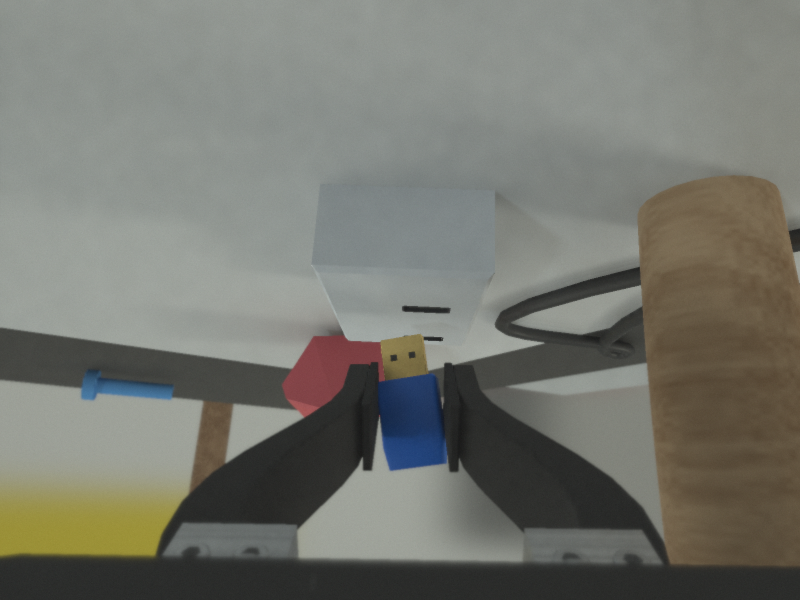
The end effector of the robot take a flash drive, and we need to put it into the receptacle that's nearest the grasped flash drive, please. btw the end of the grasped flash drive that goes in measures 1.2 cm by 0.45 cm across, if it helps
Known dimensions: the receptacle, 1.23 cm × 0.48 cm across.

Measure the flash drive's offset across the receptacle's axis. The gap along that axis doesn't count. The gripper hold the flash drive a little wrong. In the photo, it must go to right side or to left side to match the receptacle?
Right side

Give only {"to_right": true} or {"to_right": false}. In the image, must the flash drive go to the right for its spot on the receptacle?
{"to_right": true}

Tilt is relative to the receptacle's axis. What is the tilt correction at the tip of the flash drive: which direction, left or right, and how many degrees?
Right, 10°

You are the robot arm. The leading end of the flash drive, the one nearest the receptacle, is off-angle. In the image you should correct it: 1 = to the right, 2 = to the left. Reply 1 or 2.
1

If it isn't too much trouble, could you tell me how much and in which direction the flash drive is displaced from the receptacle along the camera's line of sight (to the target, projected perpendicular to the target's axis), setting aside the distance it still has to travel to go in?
7.7 mm away from the camera

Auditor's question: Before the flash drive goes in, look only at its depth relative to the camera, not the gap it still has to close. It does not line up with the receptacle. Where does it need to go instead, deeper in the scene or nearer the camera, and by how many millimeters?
Nearer the camera, 7.7 mm

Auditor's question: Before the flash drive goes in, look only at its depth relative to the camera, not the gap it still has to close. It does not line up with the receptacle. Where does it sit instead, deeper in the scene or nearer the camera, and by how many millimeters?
Deeper in the scene, 7.7 mm
